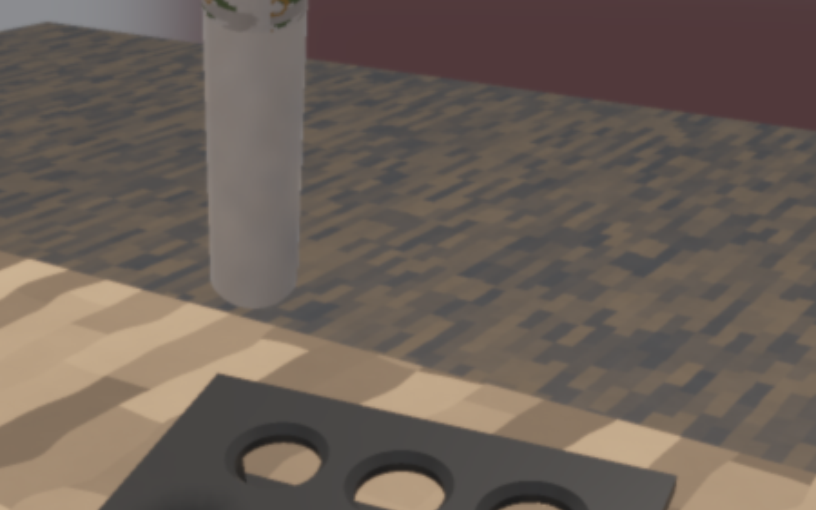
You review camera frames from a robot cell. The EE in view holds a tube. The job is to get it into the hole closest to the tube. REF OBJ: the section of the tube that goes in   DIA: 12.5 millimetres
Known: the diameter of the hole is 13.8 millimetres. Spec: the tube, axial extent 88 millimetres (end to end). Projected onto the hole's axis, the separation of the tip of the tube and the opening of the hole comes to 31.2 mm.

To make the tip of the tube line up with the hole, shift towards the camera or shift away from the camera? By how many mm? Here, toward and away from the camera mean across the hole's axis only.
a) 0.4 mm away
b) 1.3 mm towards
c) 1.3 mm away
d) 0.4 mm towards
b
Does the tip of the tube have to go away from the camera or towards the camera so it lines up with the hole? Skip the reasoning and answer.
towards
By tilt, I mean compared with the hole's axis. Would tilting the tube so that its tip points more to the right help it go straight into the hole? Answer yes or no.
yes
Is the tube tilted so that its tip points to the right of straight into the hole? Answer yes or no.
no
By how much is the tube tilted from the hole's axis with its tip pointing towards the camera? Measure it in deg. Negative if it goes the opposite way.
-10
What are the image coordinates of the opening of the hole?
[276, 454]
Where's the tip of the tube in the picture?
[253, 281]
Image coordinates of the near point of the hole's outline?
[280, 482]
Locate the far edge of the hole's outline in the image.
[273, 428]
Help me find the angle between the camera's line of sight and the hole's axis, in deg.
51 degrees
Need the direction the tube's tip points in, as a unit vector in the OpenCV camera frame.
[0.00, 0.65, 0.76]
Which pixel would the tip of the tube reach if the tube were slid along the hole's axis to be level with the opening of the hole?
[274, 449]
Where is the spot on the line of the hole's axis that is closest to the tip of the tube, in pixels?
[255, 286]
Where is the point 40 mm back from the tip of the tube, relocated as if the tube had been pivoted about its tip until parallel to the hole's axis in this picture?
[219, 8]
